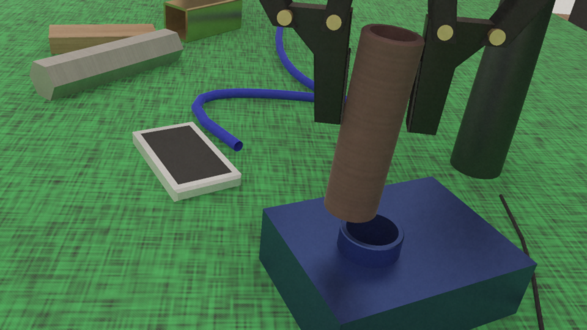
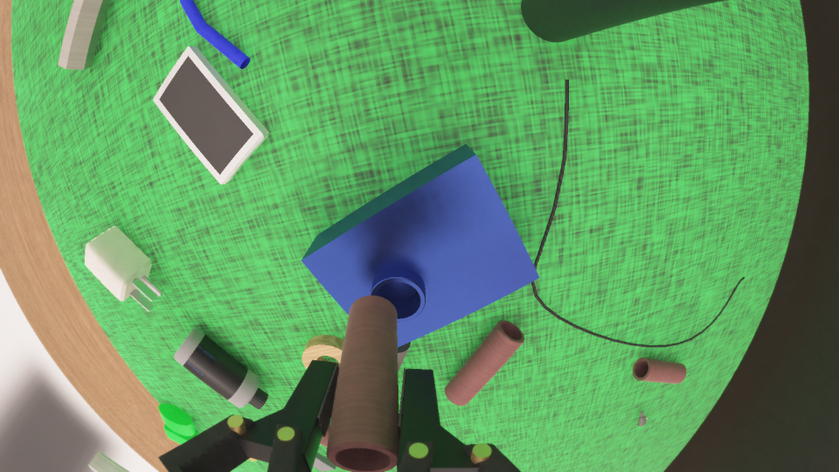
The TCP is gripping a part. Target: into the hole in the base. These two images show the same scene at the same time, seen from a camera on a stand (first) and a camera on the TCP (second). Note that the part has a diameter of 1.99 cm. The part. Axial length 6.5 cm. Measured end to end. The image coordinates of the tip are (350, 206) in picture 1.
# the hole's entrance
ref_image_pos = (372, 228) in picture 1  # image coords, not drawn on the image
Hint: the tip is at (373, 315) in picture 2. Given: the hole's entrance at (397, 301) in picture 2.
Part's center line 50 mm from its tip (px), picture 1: (381, 79)
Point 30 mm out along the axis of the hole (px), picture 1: (386, 160)
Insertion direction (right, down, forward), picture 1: [-0.10, 0.85, 0.51]
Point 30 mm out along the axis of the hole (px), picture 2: (393, 350)
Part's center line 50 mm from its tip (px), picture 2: (365, 416)
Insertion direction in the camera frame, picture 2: [-0.01, -0.42, 0.91]
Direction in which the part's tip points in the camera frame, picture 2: [-0.06, -0.41, 0.91]
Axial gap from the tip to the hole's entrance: 9 mm
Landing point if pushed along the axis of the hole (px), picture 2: (375, 302)
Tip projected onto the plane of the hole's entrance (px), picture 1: (346, 225)
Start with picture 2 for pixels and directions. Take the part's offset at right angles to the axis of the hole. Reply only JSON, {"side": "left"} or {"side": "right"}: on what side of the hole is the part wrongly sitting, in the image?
{"side": "left"}
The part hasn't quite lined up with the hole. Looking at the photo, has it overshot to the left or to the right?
It has overshot to the left.
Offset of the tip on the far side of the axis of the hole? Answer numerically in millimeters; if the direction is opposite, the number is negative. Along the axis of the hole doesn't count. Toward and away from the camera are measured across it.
2
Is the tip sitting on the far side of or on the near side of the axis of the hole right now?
Far side
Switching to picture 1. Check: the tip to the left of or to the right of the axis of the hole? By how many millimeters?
Left, 10 mm
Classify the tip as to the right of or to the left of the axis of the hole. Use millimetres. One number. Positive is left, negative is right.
10
